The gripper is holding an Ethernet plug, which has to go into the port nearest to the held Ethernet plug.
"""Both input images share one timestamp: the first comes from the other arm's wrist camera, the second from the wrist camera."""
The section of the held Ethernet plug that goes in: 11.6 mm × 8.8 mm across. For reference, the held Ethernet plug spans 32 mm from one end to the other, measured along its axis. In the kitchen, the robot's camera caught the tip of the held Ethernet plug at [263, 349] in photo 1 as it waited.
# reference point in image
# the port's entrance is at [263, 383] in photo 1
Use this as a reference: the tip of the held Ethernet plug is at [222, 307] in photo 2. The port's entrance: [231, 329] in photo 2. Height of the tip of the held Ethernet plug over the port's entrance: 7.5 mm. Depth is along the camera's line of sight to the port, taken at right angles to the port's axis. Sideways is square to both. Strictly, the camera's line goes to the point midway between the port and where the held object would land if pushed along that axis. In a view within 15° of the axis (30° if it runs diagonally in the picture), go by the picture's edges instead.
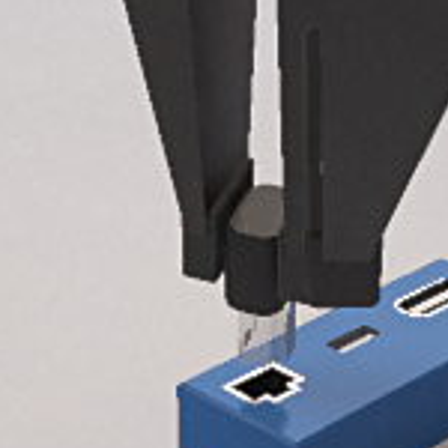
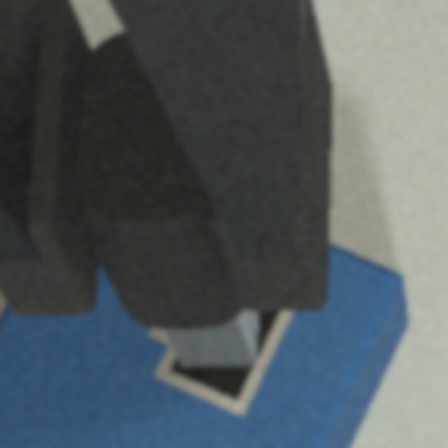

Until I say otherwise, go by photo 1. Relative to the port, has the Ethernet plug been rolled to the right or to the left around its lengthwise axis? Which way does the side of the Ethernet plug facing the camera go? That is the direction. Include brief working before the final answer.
Across its lower end, its midline runs from [242, 344] to [285, 354]
Matched to the port, that would run from [247, 339] to [280, 360]
So it's rolled about 25° to the right
Answer: right
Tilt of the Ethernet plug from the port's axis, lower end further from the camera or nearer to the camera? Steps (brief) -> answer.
If it were straight, the Ethernet plug would be seen about 61° from end-on
It's seen about 51° from end-on
Its rear end leans 61 - 51 = 10° nearer to the camera, so its lower end points further from the camera
Answer: further
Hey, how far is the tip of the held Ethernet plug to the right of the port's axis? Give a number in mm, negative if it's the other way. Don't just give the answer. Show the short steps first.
Lower end at [263, 349], port at [263, 383]
Gap along the axis ≈ 7.5 mm
Pushed straight in, it lands at [263, 383]
Its miss has a component of 0.5 px to the left
Scale that way ≈ 5.13 px/mm
Offset = 0.5 / 5.13 = 0.1 mm
Answer: -0.1
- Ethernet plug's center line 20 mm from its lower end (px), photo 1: [264, 265]
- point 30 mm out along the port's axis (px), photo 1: [265, 242]
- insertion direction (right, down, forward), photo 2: [-0.05, 0.14, 0.99]
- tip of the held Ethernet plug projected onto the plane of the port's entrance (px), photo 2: [232, 328]
